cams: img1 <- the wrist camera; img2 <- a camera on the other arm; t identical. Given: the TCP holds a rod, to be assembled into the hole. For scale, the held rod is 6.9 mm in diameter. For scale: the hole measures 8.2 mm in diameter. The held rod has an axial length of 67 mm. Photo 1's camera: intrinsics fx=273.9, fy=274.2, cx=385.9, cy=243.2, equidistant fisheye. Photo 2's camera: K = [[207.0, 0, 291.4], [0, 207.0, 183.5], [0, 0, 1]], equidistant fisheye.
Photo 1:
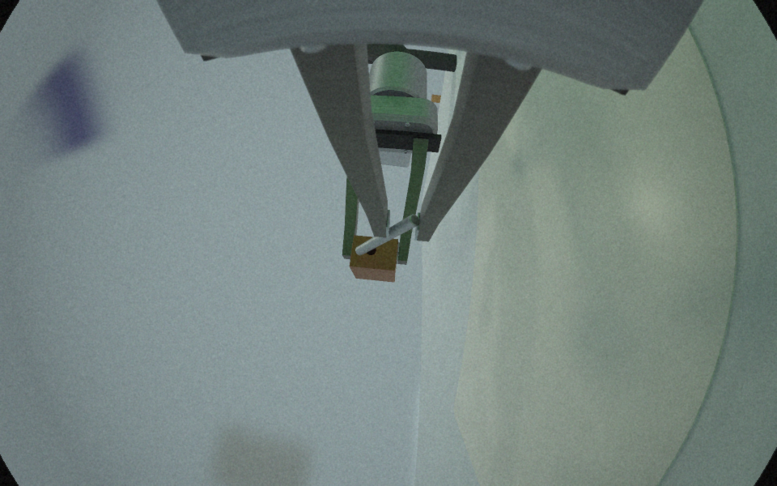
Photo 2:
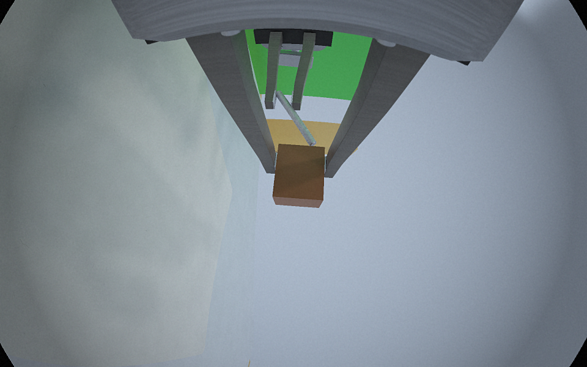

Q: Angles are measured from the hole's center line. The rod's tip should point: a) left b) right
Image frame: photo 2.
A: a
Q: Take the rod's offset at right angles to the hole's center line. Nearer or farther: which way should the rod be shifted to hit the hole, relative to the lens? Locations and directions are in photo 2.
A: Nearer
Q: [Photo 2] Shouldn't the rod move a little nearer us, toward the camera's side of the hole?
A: Yes
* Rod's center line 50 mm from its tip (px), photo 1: (397, 229)
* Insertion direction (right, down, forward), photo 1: [0.02, 0.34, 0.94]
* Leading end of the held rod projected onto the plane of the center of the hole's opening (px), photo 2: (312, 155)
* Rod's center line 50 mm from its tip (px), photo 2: (285, 103)
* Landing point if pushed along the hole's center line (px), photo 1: (360, 255)
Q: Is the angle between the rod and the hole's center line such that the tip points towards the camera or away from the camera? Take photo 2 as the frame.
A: Away
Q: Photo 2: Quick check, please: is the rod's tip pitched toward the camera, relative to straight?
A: No
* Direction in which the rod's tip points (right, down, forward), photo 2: [0.48, 0.84, -0.24]
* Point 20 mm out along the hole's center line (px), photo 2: (305, 131)
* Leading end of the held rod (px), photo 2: (313, 144)
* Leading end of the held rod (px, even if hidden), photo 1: (359, 251)
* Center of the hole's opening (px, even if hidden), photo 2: (304, 152)
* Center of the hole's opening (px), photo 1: (370, 250)
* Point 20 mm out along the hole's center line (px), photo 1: (368, 240)
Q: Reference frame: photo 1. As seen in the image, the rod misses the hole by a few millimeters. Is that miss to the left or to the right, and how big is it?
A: To the left, 9 mm
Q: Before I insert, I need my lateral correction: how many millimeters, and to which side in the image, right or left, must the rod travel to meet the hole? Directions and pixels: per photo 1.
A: 9 mm, right
